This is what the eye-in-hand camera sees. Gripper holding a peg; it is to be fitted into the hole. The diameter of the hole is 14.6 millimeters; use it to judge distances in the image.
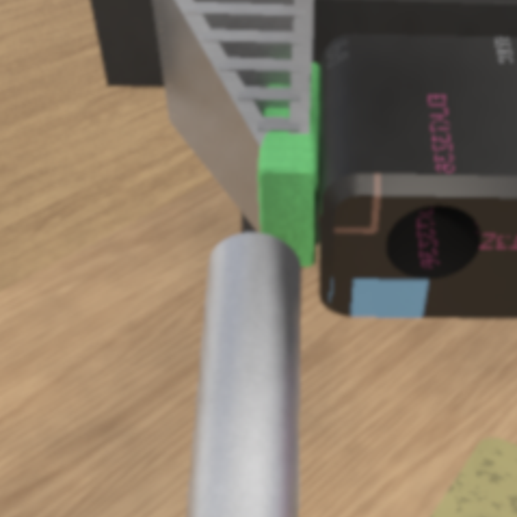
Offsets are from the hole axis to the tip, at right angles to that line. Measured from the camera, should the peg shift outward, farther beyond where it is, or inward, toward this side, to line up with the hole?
Inward

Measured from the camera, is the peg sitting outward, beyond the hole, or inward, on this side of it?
Outward

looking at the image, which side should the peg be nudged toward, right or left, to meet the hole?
right

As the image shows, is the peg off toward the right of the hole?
No

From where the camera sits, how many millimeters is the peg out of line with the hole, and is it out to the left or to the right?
27.4 mm, to the left
